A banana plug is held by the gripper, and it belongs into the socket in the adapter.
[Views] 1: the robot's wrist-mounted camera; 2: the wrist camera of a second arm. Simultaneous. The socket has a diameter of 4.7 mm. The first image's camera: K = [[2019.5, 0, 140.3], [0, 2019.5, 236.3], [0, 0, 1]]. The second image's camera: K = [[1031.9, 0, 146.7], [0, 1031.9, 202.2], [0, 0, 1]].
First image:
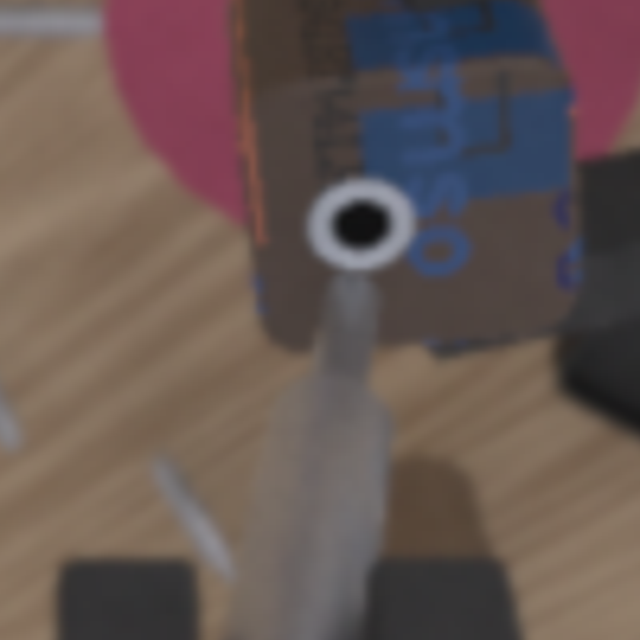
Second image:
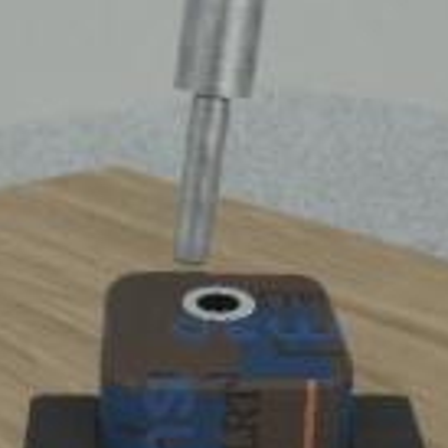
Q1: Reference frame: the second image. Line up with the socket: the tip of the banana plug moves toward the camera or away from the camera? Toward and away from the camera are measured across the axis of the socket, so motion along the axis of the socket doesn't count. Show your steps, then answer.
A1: The second image: leading end at (189, 261), socket at (218, 303)
The first image: leading end at (353, 293), socket at (361, 224)
Let g be the gap along the axis, d the offset away from the second image's camera, and s the offset to the right in the second image
s ≈ -3.1 mm
In the second image it looks 4.2 mm out along the axis: 0.89 g + 0.45 d + 0.01 s = 4.2
In the first image it looks -1.4 mm across the axis (right is positive): -0.99 d + 0.13 s = -1.4
Solving: g = 4.2 mm, d = 1.0 mm
Final answer: toward

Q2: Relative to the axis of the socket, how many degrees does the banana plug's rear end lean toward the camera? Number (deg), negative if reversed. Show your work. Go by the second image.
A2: If it were straight, the banana plug would be seen about 65° from end-on
It's seen about 75° from end-on
Its rear end leans 75 - 65 = 10° away from the camera, so its leading end points toward the camera
Final answer: -10

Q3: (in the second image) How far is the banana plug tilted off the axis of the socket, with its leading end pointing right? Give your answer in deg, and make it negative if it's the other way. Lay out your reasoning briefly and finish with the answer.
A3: Leading end at (189, 261)
20 mm back along its center line: (215, 72)
If it were straight, that would be at (192, 76)
The difference has a component of 22.5 px right
At about 10.06 px/mm, that's 22.5 / 10.06 = 2.2 mm
Its rear end leans asin(2.2 / 20) = 6° that way, so its leading end points left
Final answer: -6

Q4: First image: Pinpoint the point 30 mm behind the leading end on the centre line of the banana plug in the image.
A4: (311, 534)

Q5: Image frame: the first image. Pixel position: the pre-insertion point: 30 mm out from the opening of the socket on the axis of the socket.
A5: (407, 492)

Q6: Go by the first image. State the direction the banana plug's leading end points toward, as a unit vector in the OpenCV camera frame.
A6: [0.17, -0.45, 0.87]

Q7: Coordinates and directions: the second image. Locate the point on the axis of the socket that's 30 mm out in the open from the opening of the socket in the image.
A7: (226, 19)

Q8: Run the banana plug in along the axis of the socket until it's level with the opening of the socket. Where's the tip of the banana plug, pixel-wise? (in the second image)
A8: (189, 298)

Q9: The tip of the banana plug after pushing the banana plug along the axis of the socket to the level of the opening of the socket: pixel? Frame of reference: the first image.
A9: (348, 261)
